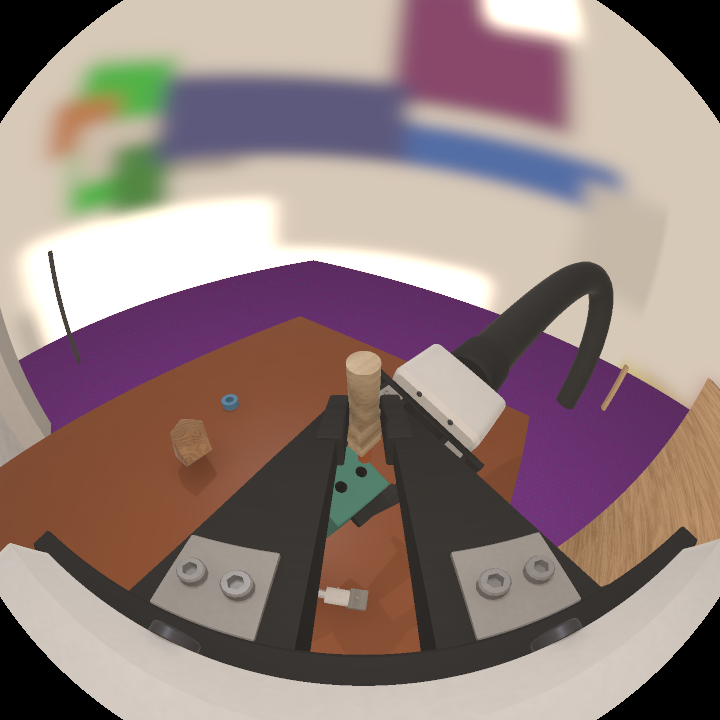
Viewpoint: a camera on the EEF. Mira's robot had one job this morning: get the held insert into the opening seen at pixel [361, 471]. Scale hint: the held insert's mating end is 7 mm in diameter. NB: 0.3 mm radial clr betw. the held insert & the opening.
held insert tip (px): (364, 457)
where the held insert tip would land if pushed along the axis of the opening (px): (350, 478)
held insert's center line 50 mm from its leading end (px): (364, 397)
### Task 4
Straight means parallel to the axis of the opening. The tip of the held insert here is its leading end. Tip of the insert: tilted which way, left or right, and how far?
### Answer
18° to the right
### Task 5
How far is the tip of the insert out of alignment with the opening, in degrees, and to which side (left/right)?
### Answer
18 degrees, right
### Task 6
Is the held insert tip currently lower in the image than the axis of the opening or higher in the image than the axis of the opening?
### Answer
lower
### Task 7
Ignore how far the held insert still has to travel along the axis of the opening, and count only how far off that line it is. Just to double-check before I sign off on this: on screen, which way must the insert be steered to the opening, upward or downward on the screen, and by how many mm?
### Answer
Upward, 5.2 mm
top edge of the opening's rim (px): (361, 466)
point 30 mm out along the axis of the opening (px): (378, 449)
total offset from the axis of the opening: 8.5 mm
